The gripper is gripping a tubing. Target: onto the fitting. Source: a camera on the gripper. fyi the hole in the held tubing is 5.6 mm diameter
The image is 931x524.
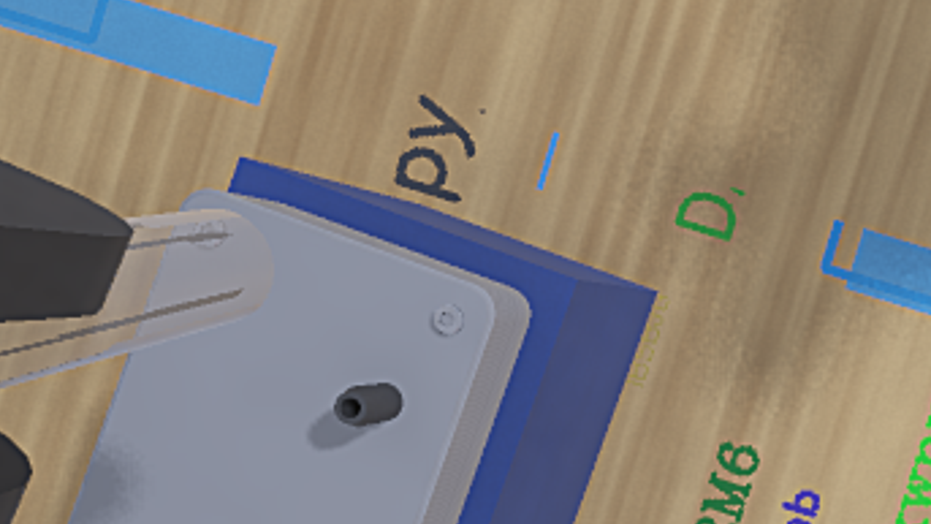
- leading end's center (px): (219, 265)
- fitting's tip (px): (350, 407)
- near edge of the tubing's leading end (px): (275, 262)
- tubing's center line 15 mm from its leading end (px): (122, 285)
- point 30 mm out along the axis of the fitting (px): (251, 425)
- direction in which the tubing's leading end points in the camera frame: [0.05, -0.15, 0.99]
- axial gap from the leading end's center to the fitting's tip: 61 mm
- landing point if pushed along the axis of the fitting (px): (432, 283)

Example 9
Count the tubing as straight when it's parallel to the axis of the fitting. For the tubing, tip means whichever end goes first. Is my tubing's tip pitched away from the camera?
No.

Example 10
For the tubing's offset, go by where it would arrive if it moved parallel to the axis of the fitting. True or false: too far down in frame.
False

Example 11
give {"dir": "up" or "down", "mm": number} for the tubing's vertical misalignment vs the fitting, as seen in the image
{"dir": "up", "mm": 15}

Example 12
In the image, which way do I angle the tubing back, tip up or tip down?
Tip down

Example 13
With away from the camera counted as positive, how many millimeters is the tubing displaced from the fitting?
-11 mm

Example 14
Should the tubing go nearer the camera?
No
